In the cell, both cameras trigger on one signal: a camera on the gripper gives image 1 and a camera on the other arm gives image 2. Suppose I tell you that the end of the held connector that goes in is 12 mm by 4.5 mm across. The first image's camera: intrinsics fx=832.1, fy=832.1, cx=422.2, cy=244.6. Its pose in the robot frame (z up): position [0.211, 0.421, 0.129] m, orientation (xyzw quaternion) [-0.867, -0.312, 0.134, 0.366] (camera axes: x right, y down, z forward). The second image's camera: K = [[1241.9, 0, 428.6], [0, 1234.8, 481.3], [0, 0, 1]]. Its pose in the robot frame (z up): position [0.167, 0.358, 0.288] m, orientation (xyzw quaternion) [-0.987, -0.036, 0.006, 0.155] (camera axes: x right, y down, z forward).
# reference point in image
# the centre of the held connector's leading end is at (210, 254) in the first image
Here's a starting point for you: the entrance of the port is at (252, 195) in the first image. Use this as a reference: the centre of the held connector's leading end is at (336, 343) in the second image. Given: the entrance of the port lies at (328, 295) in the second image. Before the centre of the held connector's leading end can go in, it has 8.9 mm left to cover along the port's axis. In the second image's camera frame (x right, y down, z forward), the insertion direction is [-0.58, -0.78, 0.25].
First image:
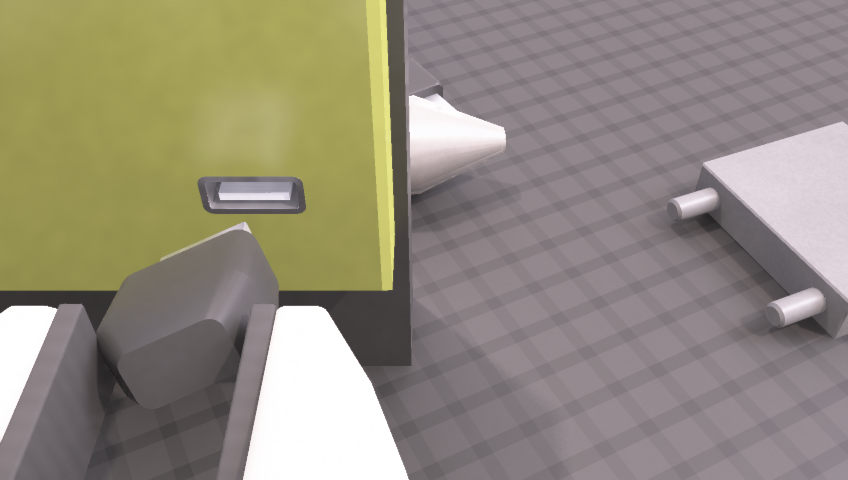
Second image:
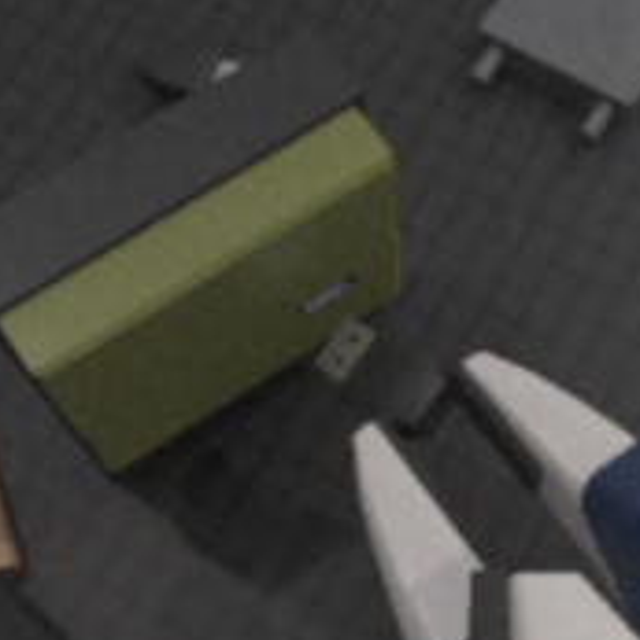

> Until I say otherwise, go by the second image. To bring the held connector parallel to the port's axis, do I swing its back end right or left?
left

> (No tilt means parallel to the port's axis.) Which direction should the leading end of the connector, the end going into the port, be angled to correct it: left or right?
right

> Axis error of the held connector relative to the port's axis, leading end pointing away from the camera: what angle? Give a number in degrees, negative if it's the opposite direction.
24

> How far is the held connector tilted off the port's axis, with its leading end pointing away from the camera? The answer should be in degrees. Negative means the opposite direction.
24

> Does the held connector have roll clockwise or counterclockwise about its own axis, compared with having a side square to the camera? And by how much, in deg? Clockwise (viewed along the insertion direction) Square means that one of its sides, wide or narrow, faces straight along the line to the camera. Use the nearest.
Hard to tell from this view: probably between 18 degrees clockwise and 12 degrees counterclockwise. I'd look again from closer, or from another side.

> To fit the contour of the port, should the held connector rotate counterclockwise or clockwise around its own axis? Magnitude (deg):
clockwise, 20 degrees

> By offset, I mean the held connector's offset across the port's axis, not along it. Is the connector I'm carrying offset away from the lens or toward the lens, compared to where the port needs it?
It's offset away from the lens.

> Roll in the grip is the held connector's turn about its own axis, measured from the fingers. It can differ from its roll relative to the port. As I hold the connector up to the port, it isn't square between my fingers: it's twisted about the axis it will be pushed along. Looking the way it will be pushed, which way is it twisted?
Counterclockwise
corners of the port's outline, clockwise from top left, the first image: (203, 181), (295, 181), (299, 208), (210, 208)
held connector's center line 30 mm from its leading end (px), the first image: (183, 354)
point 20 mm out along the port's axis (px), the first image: (226, 305)
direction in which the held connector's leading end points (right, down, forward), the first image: [-0.15, -0.31, 0.94]
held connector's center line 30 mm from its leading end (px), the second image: (429, 406)
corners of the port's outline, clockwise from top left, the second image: (302, 305), (352, 274), (354, 285), (305, 316)
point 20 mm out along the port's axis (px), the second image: (383, 368)
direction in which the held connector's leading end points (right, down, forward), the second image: [-0.64, -0.47, 0.60]
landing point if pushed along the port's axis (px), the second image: (312, 311)
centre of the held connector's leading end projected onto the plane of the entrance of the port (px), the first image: (222, 208)
